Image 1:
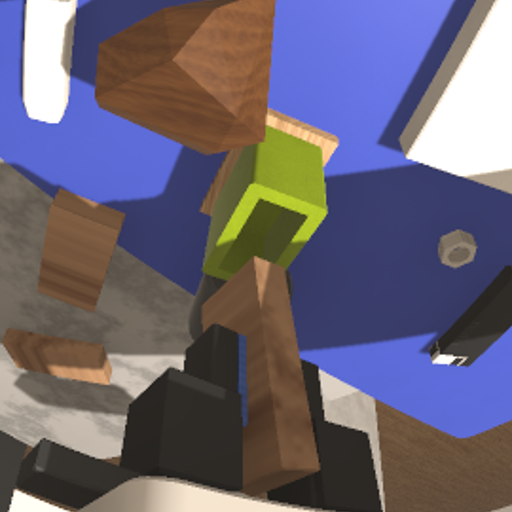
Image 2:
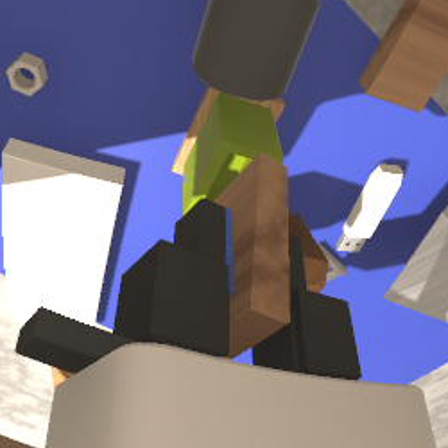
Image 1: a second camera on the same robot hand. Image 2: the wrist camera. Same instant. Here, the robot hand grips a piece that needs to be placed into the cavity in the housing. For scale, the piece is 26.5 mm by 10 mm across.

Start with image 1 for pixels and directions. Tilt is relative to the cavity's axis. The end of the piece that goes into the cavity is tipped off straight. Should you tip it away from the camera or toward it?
away

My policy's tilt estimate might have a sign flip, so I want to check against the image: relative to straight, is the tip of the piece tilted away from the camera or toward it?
The tip is tilted toward the camera.

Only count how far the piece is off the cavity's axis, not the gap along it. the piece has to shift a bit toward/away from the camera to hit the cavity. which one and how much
toward, 10 mm

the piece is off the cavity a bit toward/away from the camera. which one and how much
away, 10 mm

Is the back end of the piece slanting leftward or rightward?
It slants rightward.

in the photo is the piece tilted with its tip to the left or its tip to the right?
left

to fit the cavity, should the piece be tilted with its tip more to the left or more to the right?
right

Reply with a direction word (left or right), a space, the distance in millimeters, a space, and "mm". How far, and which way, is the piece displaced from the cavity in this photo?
left 4 mm

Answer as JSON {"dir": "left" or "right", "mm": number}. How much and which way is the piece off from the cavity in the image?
{"dir": "left", "mm": 4}

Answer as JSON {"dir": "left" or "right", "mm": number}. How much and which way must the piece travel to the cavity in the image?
{"dir": "right", "mm": 4}

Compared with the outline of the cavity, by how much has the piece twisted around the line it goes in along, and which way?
Clockwise, 11.8°.
